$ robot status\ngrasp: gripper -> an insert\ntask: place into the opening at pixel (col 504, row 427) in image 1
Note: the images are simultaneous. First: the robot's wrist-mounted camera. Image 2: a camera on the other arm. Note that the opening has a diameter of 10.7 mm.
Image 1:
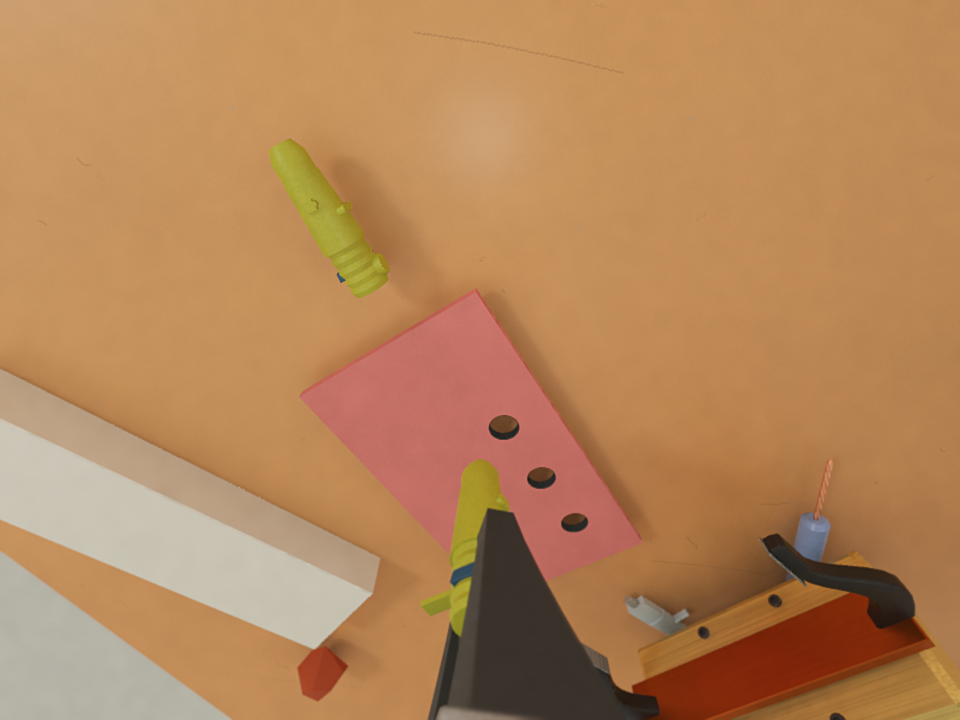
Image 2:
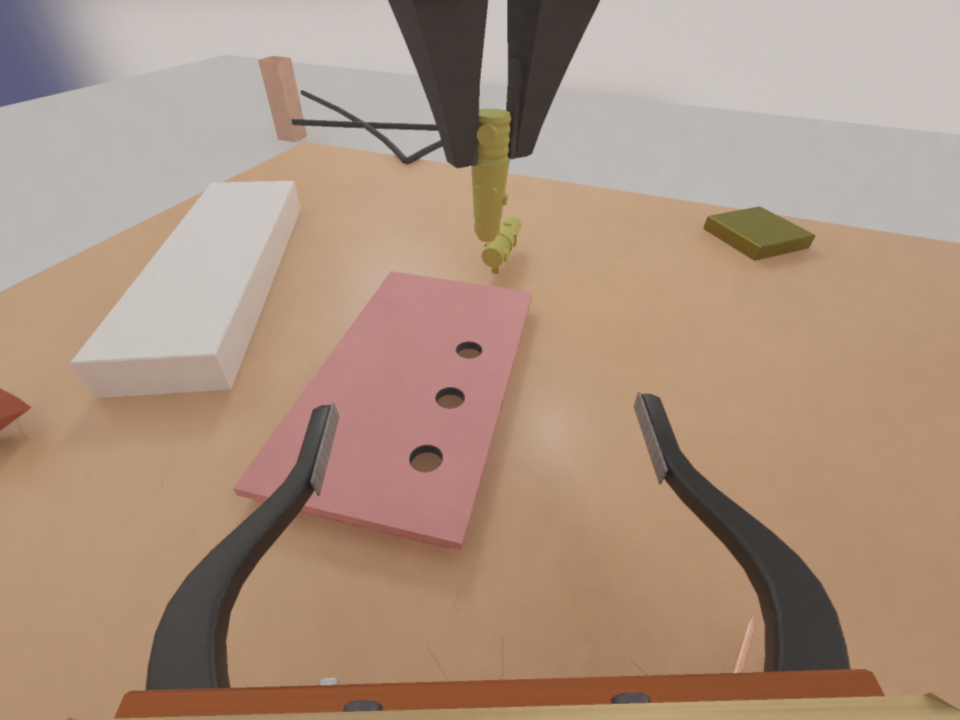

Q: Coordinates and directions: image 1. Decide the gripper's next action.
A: Move the insert 7.8 mm right and 17.6 mm farther from the camera. Then slide it straight in.
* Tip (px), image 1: (480, 468)
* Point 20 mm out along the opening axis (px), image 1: (506, 464)
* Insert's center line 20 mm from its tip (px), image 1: (480, 524)
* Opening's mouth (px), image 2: (469, 349)
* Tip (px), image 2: (486, 238)
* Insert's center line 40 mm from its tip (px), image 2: (491, 128)
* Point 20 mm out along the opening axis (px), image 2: (469, 311)
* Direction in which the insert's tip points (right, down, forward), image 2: [-0.03, 0.75, 0.66]
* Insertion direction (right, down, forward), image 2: [-0.02, 0.74, 0.67]
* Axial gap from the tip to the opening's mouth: 42.1 mm
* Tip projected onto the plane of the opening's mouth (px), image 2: (483, 323)
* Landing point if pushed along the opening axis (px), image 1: (480, 387)
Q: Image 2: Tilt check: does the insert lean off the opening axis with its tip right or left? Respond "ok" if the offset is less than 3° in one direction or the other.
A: ok
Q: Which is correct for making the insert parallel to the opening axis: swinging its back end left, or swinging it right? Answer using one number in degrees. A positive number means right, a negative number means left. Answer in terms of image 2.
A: -1
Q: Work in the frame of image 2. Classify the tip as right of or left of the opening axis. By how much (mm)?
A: Right, 6.2 mm
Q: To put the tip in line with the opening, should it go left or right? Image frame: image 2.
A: Left
